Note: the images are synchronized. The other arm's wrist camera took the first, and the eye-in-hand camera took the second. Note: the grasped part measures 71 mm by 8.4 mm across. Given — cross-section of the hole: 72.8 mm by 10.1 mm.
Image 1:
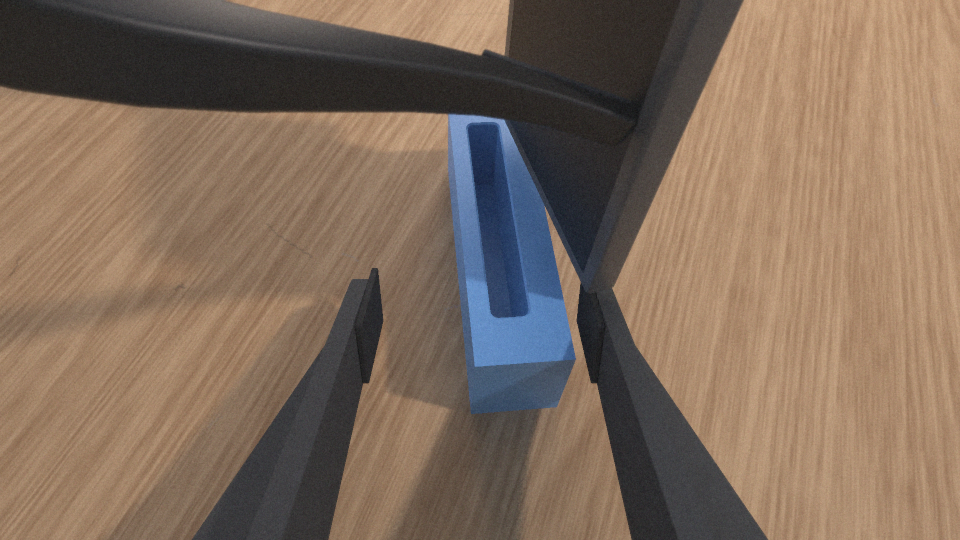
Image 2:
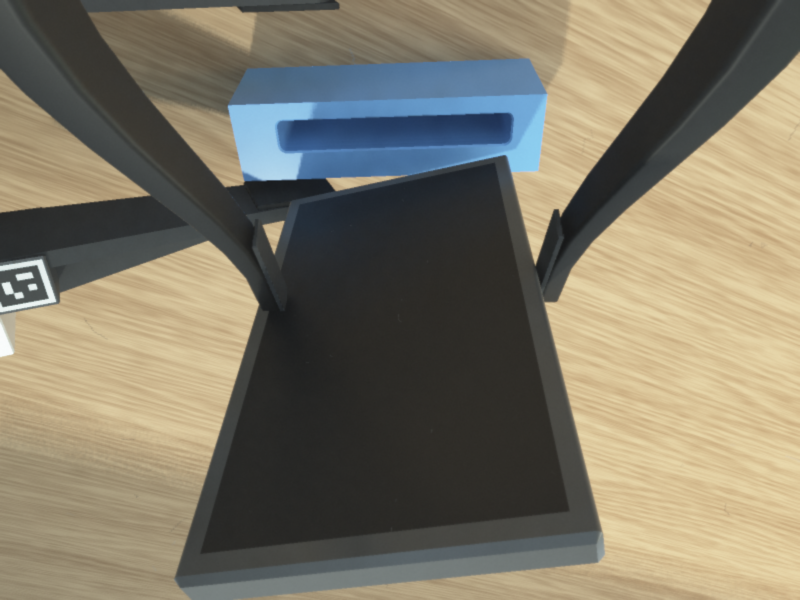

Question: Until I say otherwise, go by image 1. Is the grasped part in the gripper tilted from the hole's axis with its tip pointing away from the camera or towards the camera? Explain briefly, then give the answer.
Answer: If it were straight, the grasped part would be seen about 42° from end-on
It's seen about 41° from end-on
Its back end leans 42 - 41 = 1° towards the camera, so its tip points away from the camera
Final answer: away
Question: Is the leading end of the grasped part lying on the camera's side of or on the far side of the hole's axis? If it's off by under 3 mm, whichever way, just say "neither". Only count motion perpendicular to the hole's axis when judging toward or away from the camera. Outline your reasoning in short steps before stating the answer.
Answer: Image 1: tip at (550, 191), hole at (495, 208)
Image 2: tip at (398, 187), hole at (394, 133)
Let g be the gap along the axis, d the offset away from image 1's camera, and s the offset to the right in image 1
s ≈ 15.3 mm
In image 1 it looks 6.5 mm out along the axis: 0.64 g + 0.76 d - 0.05 s = 6.5
In image 2 it looks 1.2 mm across the axis (right is positive): 0.98 d - 0.22 s = 1.2
Solving: g = 5.8 mm, d = 4.7 mm
Final answer: far side
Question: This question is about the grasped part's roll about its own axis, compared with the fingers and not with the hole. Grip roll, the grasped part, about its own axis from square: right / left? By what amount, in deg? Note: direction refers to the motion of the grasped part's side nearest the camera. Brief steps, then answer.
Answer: Across its tip, its midline runs from (541, 193) to (560, 189)
Square in the fingers, that would run from (540, 191) to (560, 190)
So it's rolled about 12° right
Final answer: 12 deg right
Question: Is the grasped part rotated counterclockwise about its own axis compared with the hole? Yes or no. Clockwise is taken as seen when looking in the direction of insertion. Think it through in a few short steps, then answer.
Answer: Across its tip, its midline runs from (541, 193) to (560, 189)
Matched to the hole, that would run from (540, 191) to (560, 190)
So it's rolled about 12° counterclockwise
Final answer: yes
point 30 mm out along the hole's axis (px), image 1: (502, 132)
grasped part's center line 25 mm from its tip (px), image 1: (565, 127)
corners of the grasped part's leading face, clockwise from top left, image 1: (503, 112), (520, 109), (608, 286), (588, 291)
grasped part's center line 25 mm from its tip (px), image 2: (396, 230)
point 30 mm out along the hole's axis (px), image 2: (394, 179)
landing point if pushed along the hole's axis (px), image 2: (398, 179)
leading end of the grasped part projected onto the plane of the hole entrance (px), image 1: (548, 204)
